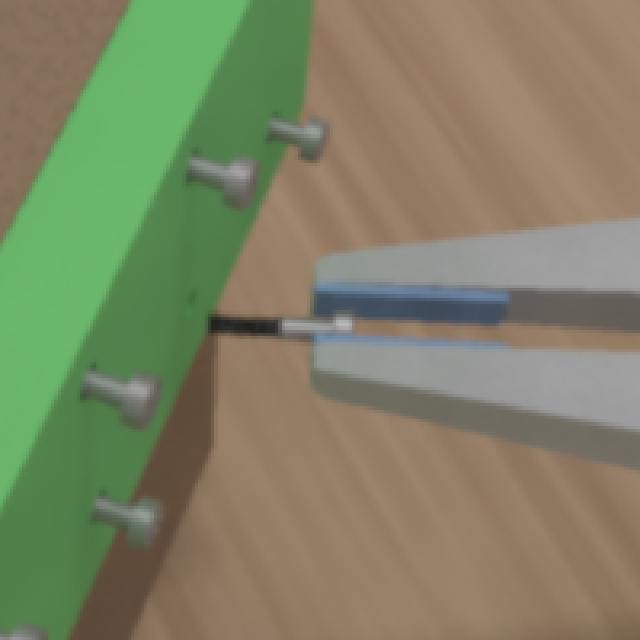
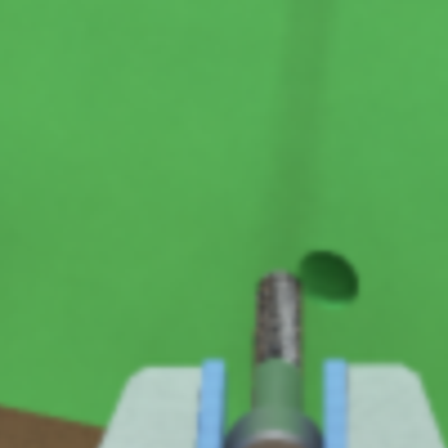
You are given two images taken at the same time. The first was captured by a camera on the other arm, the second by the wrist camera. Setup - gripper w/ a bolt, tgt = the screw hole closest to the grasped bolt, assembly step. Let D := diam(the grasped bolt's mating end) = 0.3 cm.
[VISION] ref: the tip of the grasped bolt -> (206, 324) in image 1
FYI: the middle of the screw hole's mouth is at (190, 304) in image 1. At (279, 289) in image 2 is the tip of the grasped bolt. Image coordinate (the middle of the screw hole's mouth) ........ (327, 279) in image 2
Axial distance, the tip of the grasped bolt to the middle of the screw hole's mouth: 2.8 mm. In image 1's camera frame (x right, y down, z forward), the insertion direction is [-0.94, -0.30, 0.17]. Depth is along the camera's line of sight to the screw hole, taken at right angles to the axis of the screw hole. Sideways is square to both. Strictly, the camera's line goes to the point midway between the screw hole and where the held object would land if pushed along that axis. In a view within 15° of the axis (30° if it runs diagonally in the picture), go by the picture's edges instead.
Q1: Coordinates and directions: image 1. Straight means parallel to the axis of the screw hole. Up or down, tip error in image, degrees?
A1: Down 15°
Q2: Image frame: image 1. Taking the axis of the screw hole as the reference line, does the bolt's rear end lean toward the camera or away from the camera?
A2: away
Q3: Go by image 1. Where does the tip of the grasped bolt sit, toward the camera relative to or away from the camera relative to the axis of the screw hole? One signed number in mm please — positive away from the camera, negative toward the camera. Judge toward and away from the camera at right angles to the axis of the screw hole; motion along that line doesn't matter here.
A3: -1.7
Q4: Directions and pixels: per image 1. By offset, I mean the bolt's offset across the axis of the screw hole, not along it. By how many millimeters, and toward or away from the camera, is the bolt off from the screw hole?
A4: 1.7 mm toward the camera.
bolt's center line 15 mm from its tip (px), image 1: (333, 331)
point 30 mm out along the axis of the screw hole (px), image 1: (431, 385)
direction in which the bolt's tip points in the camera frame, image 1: [-1.00, -0.06, -0.02]
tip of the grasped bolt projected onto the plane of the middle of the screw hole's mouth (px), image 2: (294, 264)
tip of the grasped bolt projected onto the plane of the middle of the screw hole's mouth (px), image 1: (183, 316)
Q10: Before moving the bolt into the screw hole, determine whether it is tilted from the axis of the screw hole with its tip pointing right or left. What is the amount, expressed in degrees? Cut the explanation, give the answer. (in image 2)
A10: left, 17°
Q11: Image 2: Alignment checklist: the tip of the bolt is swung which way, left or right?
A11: left
